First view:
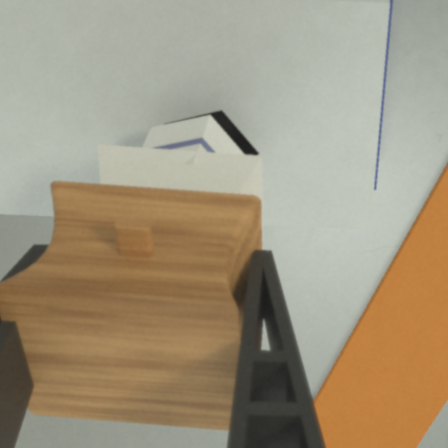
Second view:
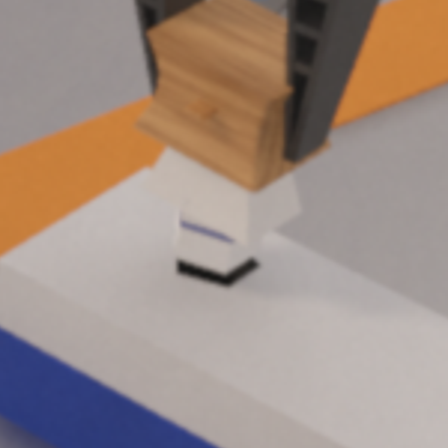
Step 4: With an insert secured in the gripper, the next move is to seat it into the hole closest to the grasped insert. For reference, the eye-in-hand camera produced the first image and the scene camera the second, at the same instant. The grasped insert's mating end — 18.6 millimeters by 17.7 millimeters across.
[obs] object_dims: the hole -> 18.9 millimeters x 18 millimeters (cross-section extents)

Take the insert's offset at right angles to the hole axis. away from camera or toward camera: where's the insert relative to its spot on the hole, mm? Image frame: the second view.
toward camera, 3.2 mm

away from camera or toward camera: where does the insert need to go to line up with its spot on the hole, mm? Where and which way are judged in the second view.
away from camera, 3.2 mm

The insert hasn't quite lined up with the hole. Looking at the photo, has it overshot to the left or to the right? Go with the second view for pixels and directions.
It has overshot to the left.

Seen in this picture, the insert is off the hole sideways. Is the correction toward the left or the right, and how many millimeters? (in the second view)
Toward the right, 0.9 mm

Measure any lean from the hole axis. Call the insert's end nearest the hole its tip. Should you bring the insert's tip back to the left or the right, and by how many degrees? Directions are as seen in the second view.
The right, 3.0°
